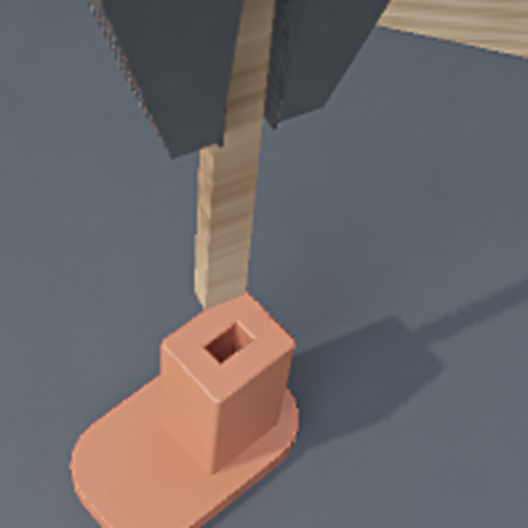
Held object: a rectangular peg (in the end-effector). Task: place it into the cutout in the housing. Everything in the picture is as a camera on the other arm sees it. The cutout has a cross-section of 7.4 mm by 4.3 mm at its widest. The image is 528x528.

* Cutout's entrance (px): (228, 342)
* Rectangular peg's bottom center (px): (219, 292)
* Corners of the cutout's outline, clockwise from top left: (204, 345), (237, 321), (253, 338), (220, 363)
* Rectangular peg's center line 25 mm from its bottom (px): (226, 200)
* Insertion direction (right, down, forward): [-0.05, 0.51, 0.86]
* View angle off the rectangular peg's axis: 32.7 deg
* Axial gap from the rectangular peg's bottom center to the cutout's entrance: 12.5 mm
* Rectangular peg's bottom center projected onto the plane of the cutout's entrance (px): (216, 329)
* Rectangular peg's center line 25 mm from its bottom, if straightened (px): (227, 206)

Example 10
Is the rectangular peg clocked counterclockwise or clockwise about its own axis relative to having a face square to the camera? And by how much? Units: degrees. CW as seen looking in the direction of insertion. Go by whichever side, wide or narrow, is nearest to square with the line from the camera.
29.0 deg counterclockwise

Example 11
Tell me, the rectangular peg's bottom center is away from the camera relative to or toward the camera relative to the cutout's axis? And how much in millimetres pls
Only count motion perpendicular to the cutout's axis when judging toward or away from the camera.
2.2 mm away

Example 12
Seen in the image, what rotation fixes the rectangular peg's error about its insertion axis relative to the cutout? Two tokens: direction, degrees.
anticlockwise 15.5

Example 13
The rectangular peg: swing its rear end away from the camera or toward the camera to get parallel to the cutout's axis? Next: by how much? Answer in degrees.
2.5 deg toward

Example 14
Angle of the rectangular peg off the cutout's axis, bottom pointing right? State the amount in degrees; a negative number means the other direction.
0.8

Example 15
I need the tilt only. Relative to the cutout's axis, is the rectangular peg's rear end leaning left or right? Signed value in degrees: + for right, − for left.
-0.8
